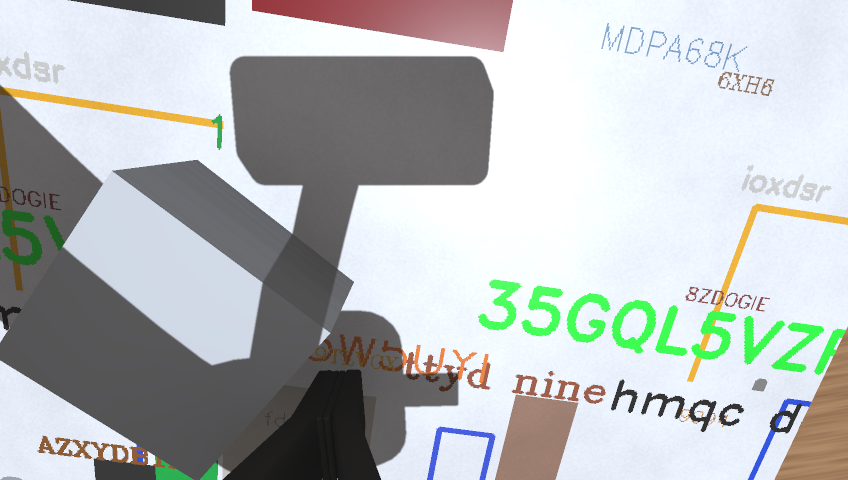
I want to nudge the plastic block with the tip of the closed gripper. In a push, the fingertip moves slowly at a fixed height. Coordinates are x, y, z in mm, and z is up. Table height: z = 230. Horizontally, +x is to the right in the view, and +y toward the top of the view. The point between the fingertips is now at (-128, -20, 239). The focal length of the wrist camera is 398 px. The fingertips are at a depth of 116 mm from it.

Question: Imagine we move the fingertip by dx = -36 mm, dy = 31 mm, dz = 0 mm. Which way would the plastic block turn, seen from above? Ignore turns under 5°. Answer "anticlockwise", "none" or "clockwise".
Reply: none

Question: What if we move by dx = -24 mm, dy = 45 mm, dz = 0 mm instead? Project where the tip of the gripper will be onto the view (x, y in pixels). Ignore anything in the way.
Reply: (241, 252)

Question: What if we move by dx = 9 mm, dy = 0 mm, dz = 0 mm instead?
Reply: (373, 399)

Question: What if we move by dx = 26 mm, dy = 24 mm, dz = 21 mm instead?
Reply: (434, 370)
